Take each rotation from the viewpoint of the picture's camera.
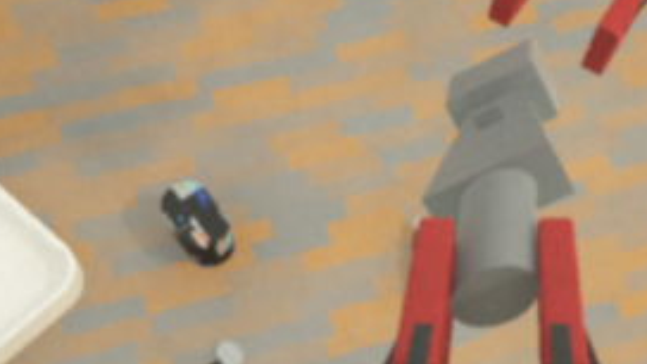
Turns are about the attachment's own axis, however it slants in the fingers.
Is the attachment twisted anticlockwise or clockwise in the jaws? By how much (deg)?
Anticlockwise, 27°
